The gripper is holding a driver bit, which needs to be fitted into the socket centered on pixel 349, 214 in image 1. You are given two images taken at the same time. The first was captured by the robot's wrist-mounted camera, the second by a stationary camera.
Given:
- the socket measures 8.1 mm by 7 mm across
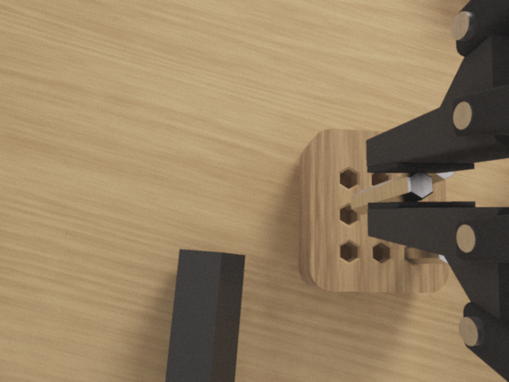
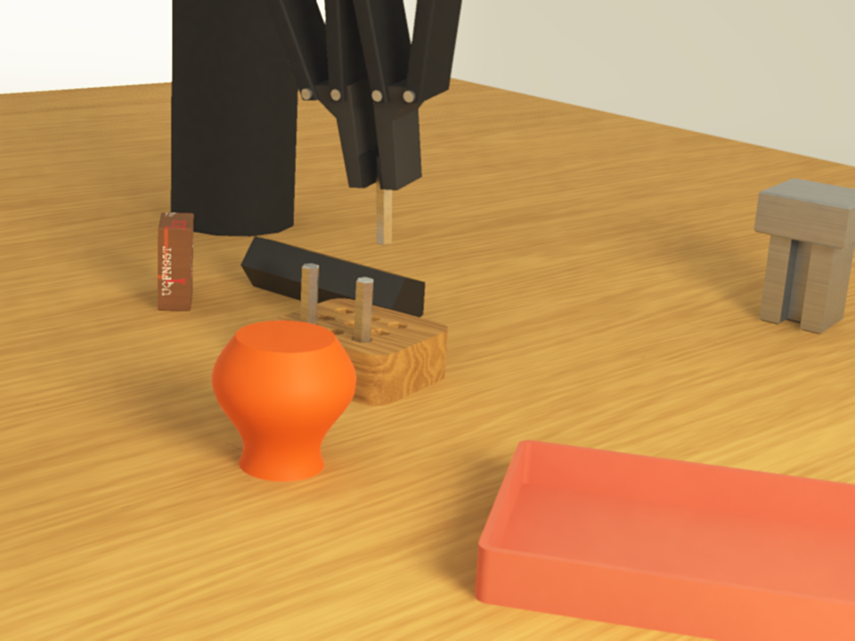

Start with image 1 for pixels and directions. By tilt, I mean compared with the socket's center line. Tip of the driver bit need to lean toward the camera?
No
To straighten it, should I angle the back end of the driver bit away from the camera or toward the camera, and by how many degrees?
Toward the camera, 5 degrees
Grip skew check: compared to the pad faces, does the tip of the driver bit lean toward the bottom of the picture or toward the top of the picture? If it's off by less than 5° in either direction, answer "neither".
Down
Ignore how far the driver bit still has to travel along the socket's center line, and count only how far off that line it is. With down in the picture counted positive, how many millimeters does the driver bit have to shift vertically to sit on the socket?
2.6 mm
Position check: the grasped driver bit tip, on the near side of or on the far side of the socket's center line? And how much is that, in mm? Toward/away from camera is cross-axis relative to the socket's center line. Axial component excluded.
Near side, 6.1 mm
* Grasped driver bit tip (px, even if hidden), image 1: (360, 203)
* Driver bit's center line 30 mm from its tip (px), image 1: (410, 187)
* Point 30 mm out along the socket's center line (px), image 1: (377, 205)
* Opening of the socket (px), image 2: (371, 317)
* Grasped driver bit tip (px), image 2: (384, 242)
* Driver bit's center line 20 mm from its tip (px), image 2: (384, 198)
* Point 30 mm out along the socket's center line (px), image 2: (374, 251)
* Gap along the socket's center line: 32.4 mm
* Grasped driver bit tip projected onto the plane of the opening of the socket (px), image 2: (380, 314)
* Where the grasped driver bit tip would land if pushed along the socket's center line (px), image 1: (332, 213)
